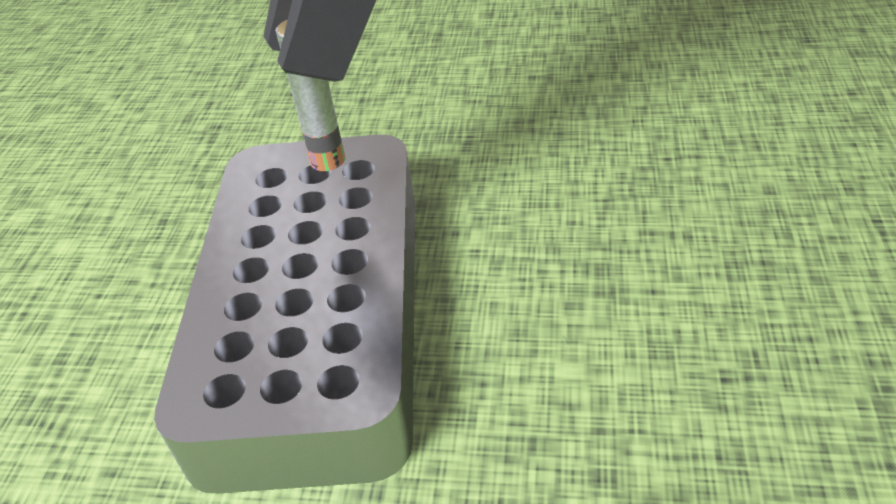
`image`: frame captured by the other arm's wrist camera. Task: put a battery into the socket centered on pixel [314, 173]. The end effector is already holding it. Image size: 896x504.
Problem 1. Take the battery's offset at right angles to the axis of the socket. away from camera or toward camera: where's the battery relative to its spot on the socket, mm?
toward camera, 25 mm

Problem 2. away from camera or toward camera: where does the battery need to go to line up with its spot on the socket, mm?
away from camera, 25 mm

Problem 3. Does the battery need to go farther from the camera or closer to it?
Farther from the camera, by 25 mm.

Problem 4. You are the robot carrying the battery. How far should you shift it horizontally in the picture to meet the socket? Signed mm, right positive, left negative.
-5 mm
